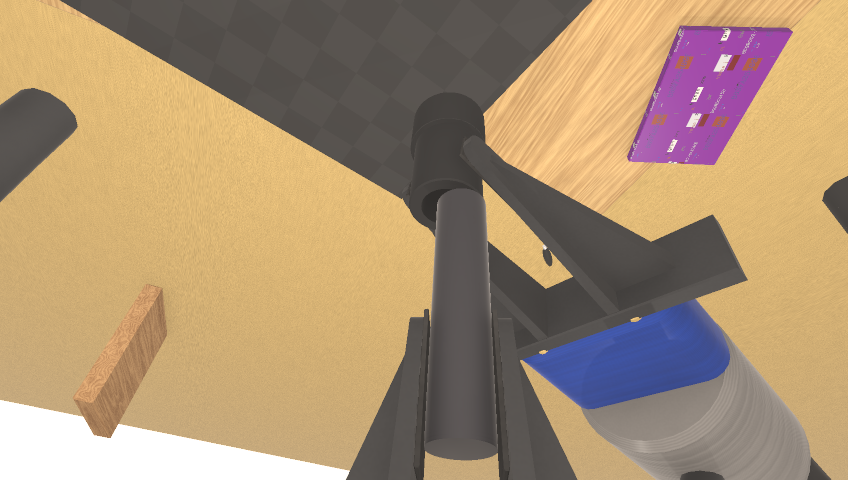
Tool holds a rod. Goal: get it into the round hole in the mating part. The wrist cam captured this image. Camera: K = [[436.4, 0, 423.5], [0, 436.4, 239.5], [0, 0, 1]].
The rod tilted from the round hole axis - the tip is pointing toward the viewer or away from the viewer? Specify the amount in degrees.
0 degrees
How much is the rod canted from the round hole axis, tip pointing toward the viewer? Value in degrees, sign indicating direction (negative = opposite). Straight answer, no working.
0
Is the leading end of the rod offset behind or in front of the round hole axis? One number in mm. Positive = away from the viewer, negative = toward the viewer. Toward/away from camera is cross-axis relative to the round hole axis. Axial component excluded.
-3.8
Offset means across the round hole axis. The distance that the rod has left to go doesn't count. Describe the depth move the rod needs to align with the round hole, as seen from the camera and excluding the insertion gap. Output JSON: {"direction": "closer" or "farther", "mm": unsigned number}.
{"direction": "farther", "mm": 3.8}
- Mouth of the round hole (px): [445, 207]
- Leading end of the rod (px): [461, 206]
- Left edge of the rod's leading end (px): [437, 206]
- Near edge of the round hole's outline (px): [446, 188]
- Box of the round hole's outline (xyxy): [421, 188, 470, 224]
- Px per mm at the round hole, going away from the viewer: 2.6
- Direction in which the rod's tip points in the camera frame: [0.06, -0.75, 0.66]
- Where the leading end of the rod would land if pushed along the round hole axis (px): [461, 197]
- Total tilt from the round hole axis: 0 degrees
